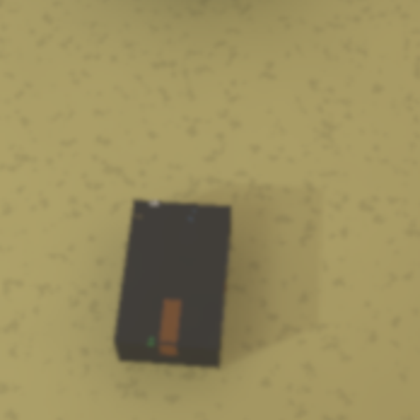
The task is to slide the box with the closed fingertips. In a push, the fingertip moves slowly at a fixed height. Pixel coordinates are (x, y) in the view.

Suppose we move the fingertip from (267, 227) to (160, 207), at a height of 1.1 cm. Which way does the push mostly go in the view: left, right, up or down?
left

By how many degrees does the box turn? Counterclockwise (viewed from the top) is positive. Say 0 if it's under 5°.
46
